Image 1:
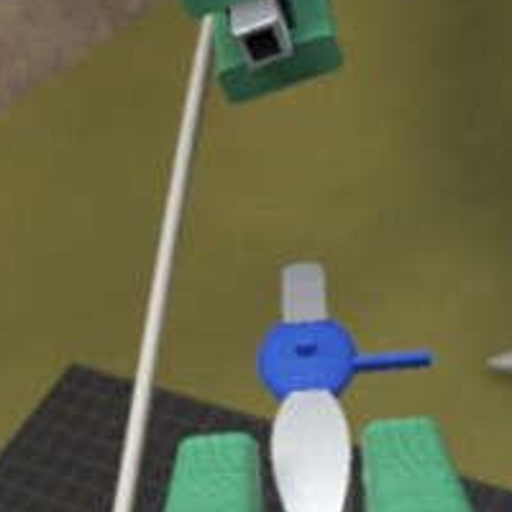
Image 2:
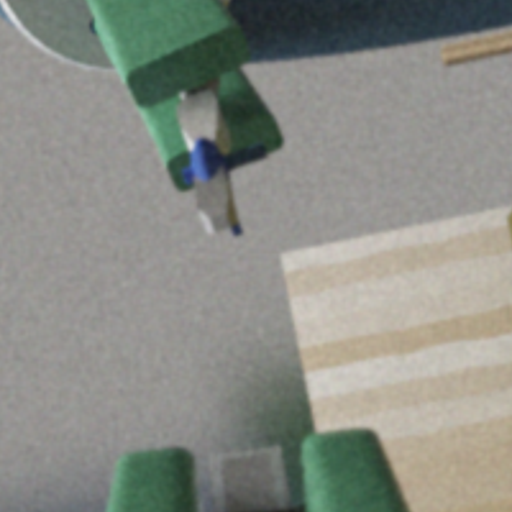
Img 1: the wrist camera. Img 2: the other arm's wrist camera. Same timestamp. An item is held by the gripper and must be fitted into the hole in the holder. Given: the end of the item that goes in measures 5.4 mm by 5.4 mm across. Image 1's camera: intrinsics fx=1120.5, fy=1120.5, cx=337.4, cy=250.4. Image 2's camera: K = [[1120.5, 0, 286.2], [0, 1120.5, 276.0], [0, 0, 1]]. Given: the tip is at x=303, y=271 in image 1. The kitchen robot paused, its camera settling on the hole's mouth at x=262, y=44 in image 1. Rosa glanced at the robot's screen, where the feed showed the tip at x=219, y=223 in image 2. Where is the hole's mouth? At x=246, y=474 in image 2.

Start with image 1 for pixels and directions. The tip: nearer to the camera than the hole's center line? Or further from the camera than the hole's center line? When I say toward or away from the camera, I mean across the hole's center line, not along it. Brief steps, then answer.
Image 1: tip at x=303, y=271, hole at x=262, y=44
Image 2: tip at x=219, y=223, hole at x=246, y=474
Let g be the gap along the axis, d the offset away from image 1's camera, and s the offset to the right in image 1
s ≈ 1.1 mm
In image 1 it looks 30.9 mm out along the axis: 0.49 g + 0.87 d = 30.9
In image 2 it looks 40.6 mm out along the axis: 0.67 g + 0.15 d - 0.72 s = 40.6
Solving: g = 61.6 mm, d = 0.8 mm
Answer: Further

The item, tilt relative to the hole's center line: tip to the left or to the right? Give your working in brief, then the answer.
Tip at x=303, y=271
30 mm back along its center line: x=311, y=442
If it were straight, that would be at x=329, y=439
The difference has a component of 17.4 px to the left
At about 8.6 px/mm, that's 17.4 / 8.6 = 2.0 mm
Its tail end leans asin(2.0 / 30) = 4° that way, so its tip points to the right
Answer: Right

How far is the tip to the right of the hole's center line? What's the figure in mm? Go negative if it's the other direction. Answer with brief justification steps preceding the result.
Tip at x=303, y=271, hole at x=262, y=44
Gap along the axis ≈ 61.4 mm
Pushed straight in, it lands at x=269, y=47
Its miss has a component of 6.3 px to the right
Scale that way ≈ 5.61 px/mm
Offset = 6.3 / 5.61 = 1.1 mm
Answer: 1.1

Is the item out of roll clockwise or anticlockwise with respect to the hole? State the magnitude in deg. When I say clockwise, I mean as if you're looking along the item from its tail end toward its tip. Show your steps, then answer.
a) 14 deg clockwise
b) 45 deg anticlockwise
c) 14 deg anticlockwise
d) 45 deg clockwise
Across its tip, its midline runs from x=292, y=272 to x=314, y=270
Matched to the hole, that would run from x=293, y=274 to x=313, y=268
So it's rolled about 14° clockwise
Answer: a
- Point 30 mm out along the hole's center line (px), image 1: x=276, y=139
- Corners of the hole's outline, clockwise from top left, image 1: x=242, y=37, x=272, y=26, x=282, y=52, x=253, y=62
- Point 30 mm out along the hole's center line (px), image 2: x=227, y=328
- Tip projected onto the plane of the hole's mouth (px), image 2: x=255, y=479
